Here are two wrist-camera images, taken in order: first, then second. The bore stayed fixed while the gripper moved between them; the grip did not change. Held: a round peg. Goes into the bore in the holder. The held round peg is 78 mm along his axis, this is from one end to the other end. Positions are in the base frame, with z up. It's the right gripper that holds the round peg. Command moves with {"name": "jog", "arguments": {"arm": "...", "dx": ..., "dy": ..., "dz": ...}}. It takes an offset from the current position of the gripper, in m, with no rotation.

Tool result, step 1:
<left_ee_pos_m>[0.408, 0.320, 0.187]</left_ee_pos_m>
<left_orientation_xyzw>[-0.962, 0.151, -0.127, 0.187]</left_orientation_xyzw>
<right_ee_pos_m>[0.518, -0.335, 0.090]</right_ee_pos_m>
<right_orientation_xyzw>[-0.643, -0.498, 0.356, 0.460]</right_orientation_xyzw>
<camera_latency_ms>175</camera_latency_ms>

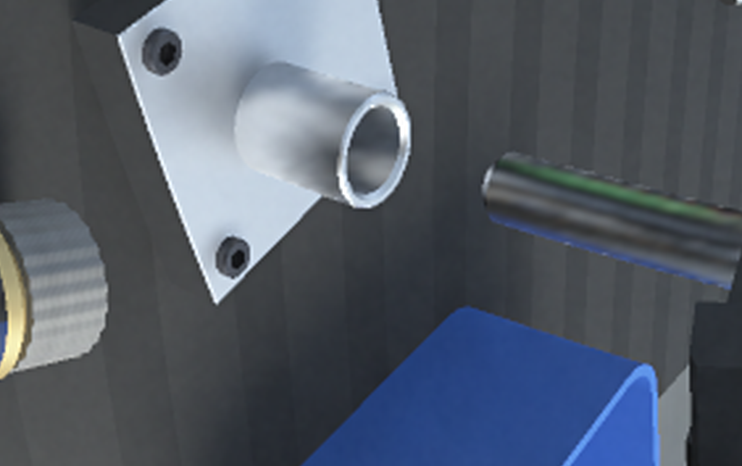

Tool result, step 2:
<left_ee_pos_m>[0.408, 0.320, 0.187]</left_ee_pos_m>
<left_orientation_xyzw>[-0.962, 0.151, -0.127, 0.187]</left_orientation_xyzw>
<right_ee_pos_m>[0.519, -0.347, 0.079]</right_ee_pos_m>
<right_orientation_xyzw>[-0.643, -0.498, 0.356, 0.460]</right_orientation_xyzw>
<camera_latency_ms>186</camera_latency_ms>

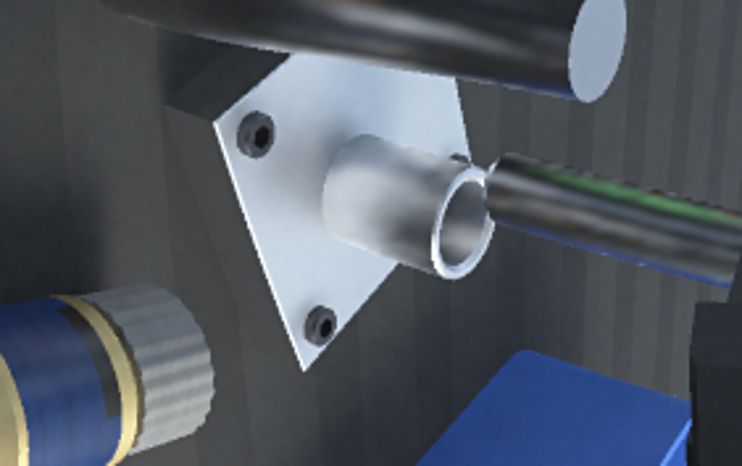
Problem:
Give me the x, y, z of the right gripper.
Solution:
[0.519, -0.347, 0.079]
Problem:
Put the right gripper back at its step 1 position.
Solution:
{"name": "jog", "arguments": {"arm": "right", "dx": -0.001, "dy": 0.012, "dz": 0.011}}
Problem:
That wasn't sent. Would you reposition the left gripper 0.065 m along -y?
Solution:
{"name": "jog", "arguments": {"arm": "left", "dx": 0.000, "dy": -0.065, "dz": 0.000}}
